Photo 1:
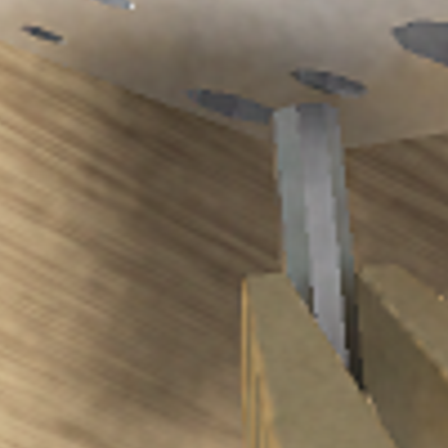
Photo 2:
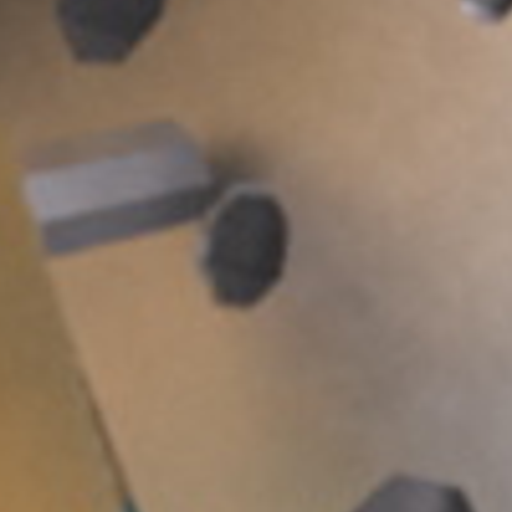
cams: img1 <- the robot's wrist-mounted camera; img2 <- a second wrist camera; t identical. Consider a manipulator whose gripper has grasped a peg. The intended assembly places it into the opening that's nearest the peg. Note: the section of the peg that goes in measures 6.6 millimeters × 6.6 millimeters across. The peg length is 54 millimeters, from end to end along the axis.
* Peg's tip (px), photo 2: [173, 172]
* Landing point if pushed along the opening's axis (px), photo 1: [309, 92]
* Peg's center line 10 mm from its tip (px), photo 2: [52, 200]
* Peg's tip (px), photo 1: [303, 114]
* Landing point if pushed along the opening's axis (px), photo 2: [198, 180]

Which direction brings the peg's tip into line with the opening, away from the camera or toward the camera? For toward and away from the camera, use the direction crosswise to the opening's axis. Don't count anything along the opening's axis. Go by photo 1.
Toward

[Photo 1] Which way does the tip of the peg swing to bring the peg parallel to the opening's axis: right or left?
Right

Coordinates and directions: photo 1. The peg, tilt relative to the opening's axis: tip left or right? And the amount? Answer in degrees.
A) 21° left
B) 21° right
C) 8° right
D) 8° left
A
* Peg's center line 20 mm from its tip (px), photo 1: [320, 307]
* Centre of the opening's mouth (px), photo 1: [329, 83]
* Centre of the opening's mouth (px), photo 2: [242, 246]

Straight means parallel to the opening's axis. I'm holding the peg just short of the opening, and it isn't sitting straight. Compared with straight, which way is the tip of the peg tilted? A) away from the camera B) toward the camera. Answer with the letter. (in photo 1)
A

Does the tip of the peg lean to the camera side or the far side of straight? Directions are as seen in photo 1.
It leans to the far side, by 6°.
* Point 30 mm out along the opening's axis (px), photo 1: [240, 381]
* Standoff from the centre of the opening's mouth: 2.3 mm
